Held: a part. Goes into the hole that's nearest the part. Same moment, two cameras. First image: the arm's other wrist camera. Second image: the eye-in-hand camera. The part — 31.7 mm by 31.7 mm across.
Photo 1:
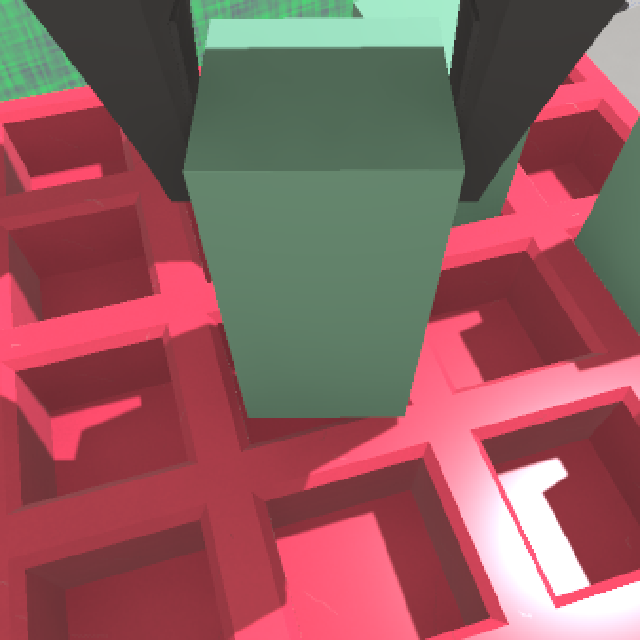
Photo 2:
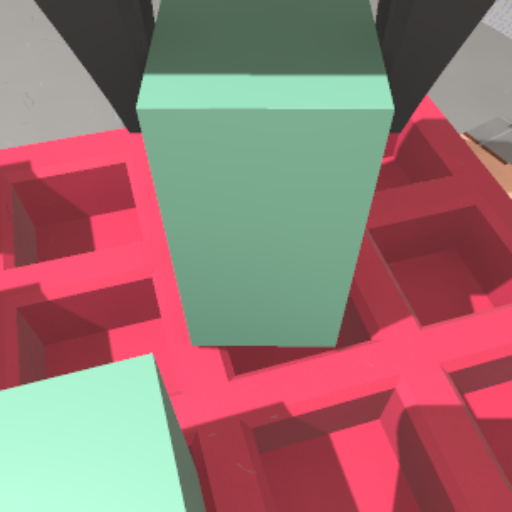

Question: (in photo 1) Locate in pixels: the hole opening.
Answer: (304, 357)

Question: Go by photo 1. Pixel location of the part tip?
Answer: (326, 353)

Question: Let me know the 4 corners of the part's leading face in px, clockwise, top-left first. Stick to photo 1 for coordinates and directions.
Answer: (256, 296), (395, 296), (404, 417), (248, 417)

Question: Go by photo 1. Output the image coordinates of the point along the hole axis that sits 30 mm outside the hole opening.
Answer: (297, 255)

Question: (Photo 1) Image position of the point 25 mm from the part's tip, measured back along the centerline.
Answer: (325, 269)

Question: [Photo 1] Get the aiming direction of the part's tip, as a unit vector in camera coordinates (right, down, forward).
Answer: [0.01, 0.46, 0.89]

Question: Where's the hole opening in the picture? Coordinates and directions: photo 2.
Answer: (283, 296)

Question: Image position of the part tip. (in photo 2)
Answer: (263, 288)

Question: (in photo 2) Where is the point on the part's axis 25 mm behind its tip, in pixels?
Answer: (264, 209)

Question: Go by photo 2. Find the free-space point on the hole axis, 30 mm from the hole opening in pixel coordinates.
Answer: (289, 200)

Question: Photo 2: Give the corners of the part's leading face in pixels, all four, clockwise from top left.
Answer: (201, 239), (326, 239), (335, 346), (191, 346)

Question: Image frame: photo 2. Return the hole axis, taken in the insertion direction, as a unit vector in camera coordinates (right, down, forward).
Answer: [-0.01, 0.53, 0.85]

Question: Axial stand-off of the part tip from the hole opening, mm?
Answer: 2 mm

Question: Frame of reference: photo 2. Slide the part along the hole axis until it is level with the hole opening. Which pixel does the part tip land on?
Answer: (263, 294)

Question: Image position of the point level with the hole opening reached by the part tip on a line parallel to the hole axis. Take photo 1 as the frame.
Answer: (326, 359)

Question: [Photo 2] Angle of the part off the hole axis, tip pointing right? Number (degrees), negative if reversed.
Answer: 0.0

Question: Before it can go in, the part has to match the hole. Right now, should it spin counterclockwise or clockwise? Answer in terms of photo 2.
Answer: counterclockwise

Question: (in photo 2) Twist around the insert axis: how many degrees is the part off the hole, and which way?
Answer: 16.8°, clockwise
